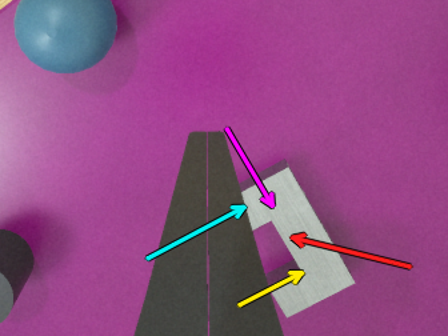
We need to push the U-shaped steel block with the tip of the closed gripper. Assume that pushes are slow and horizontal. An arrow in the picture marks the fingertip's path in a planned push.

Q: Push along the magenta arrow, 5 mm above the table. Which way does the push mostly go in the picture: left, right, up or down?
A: down

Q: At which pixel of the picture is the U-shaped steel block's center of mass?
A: [290, 236]

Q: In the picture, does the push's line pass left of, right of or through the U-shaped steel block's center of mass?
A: Through it

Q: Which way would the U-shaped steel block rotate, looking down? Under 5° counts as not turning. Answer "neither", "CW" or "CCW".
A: neither
